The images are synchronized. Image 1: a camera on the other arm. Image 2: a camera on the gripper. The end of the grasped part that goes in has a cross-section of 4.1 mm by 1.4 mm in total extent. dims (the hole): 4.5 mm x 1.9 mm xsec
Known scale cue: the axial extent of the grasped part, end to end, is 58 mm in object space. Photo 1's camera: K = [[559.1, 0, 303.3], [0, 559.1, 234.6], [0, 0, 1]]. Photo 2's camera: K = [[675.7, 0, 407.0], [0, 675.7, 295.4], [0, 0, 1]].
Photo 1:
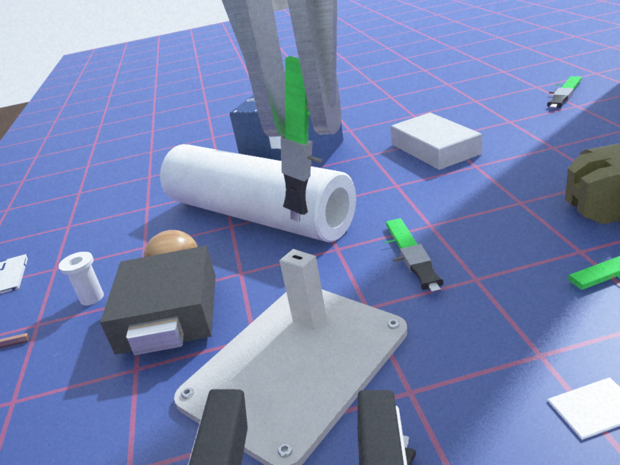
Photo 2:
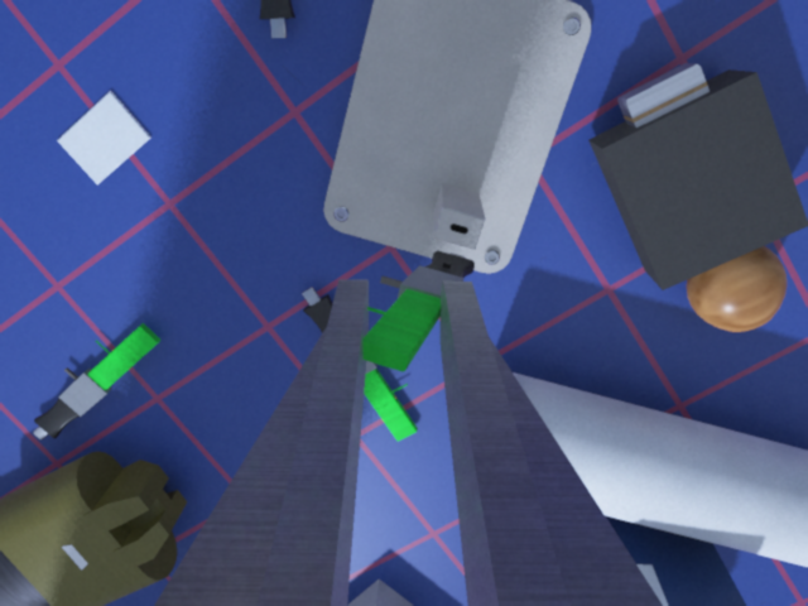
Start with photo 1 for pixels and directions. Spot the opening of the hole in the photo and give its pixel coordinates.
(297, 257)

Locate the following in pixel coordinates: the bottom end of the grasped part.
(295, 219)

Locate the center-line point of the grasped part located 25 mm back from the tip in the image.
(296, 158)

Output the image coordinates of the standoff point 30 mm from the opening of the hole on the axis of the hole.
(283, 184)

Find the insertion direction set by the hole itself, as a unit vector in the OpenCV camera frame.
[0.16, 0.84, 0.52]

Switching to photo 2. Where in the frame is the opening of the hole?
(459, 228)

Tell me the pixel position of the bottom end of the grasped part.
(457, 257)

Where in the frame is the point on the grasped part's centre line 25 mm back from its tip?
(432, 289)

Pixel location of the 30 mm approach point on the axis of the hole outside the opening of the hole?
(462, 267)

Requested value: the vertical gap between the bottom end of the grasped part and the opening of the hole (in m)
0.015 m

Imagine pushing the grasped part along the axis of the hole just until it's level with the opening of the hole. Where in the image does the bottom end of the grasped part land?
(456, 239)

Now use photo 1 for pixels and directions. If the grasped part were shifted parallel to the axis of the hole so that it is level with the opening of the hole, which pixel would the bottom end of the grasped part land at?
(301, 253)

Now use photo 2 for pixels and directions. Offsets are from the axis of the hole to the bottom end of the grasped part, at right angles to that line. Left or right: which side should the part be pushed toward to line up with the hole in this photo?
right

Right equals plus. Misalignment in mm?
-1 mm

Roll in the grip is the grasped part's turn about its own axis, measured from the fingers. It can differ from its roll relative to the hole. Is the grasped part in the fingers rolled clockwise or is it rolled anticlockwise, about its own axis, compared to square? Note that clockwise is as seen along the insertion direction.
clockwise

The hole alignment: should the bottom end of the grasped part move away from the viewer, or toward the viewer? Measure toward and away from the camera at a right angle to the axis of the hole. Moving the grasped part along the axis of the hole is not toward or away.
toward

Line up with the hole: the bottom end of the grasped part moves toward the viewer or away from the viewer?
toward

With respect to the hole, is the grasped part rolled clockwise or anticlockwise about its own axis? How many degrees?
anticlockwise, 4°

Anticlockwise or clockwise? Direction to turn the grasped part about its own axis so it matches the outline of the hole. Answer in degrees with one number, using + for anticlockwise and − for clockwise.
-4

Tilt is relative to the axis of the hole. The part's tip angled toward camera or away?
away

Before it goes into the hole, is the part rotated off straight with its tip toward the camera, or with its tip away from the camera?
It's rotated with its tip away from the camera.

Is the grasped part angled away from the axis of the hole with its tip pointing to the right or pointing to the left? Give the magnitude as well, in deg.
right, 12°

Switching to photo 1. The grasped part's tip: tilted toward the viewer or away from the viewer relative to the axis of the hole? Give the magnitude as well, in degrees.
away, 8°

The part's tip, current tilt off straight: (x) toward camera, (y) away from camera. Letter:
y

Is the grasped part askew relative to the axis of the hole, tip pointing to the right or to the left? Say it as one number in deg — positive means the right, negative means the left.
-9

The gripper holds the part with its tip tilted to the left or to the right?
The tip is tilted to the left.
